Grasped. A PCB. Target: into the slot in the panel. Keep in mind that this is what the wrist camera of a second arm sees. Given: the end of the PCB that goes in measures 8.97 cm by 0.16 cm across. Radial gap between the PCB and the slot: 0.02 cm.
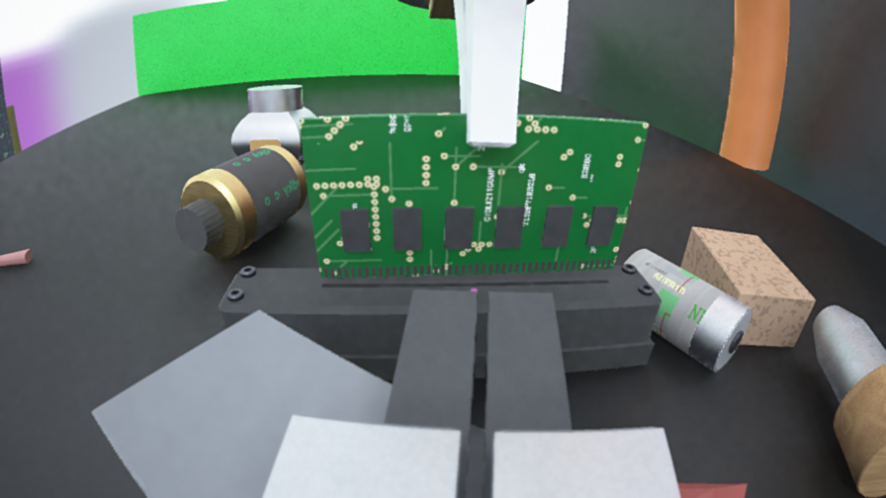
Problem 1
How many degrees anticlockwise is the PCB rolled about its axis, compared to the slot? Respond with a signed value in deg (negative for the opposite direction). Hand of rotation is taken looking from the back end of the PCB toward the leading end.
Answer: 0

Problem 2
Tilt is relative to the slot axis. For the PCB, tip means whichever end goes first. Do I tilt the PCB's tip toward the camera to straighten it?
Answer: Yes.
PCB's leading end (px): [473, 273]
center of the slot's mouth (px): [472, 284]
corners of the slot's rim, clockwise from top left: [328, 283], [602, 280], [604, 283], [327, 287]
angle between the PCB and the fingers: 25 degrees
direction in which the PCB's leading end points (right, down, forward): [-0.02, 0.83, 0.56]
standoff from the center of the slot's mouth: 4.0 mm
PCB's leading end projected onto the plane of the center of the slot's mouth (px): [472, 284]
